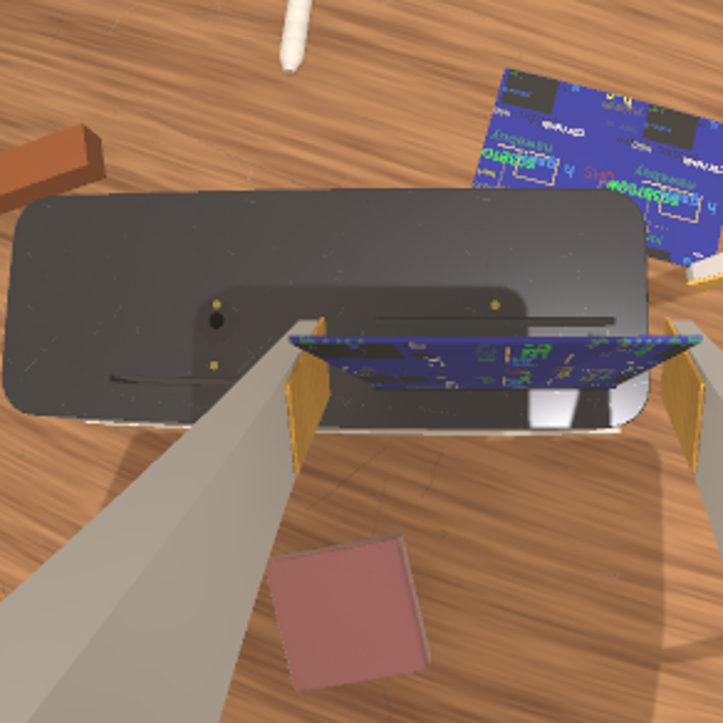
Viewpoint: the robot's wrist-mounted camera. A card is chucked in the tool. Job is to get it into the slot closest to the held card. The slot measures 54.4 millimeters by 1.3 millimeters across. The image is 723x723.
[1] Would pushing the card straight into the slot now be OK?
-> Yes. It's lined up and straight, so guide it straight in.
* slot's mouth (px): (495, 385)
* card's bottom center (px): (495, 386)
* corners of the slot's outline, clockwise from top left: (379, 382), (610, 381), (610, 387), (379, 387)
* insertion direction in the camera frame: [0.01, 0.19, 0.98]
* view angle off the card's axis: 4 degrees
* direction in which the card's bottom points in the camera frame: [0.01, 0.19, 0.98]
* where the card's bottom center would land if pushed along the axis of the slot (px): (495, 386)
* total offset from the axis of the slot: 0.0002 m
